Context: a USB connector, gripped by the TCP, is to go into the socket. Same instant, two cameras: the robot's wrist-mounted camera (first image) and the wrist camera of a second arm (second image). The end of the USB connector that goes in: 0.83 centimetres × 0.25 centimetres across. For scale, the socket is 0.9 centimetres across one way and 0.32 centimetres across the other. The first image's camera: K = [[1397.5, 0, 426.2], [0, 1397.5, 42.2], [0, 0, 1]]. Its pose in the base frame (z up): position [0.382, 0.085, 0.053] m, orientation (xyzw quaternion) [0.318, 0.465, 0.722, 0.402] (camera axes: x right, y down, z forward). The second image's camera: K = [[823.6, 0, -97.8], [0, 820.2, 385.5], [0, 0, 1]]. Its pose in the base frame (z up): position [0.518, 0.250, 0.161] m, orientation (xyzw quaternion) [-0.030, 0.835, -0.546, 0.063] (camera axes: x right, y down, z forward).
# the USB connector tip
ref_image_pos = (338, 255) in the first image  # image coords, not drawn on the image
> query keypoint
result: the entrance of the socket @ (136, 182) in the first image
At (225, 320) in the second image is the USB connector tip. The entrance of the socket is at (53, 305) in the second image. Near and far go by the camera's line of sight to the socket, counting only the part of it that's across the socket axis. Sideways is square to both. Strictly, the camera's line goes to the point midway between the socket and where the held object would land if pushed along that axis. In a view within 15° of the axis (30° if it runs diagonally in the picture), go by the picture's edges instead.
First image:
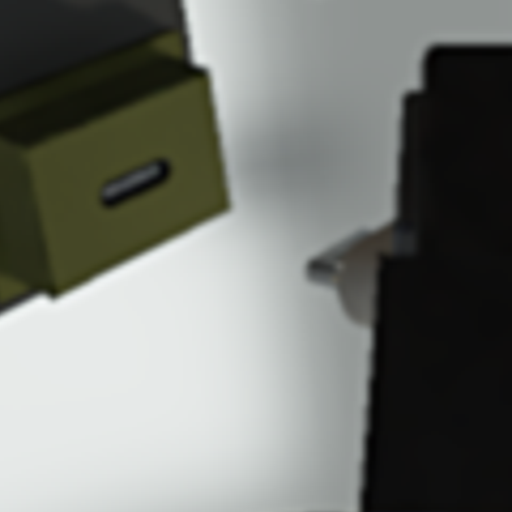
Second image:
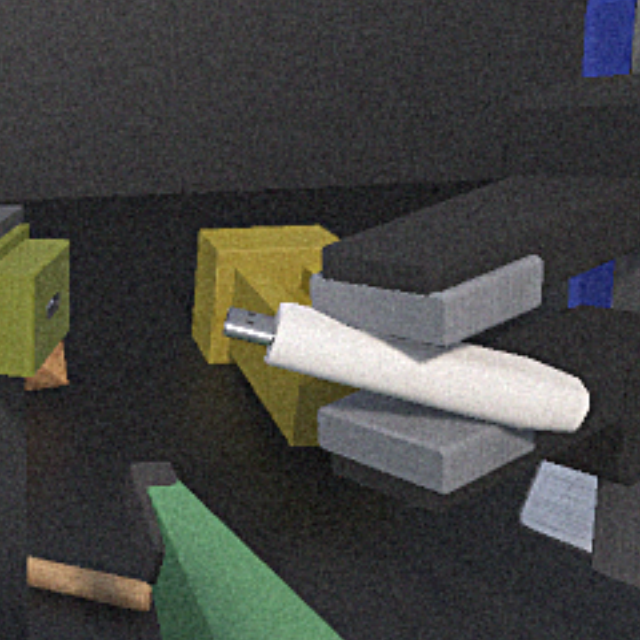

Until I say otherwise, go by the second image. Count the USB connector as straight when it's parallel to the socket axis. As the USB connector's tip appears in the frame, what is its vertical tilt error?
Tip tilted up

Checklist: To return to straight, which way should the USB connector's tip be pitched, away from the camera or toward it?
The tip should be pitched 5° away from the camera.

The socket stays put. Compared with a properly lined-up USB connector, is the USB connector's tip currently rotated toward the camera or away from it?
The tip is rotated 5° toward the camera.

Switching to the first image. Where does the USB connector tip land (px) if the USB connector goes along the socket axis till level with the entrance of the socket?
(158, 176)

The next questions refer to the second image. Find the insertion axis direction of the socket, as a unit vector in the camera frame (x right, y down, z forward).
[-0.91, -0.10, 0.41]

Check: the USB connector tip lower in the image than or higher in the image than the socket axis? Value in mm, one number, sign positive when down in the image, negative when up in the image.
+0.5

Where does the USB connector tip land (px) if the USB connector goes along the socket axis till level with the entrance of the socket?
(49, 308)

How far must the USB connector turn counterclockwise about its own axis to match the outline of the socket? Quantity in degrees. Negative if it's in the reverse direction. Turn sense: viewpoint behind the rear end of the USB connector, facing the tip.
-2

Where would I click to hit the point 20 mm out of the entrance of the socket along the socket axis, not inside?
(176, 313)

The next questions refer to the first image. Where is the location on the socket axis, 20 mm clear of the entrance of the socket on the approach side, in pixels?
(261, 239)

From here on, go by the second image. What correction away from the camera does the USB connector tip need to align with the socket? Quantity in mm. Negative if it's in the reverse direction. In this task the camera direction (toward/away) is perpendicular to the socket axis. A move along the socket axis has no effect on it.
+2.6

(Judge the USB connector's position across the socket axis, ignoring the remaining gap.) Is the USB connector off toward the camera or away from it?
toward

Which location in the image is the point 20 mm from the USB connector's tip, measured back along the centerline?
(367, 354)
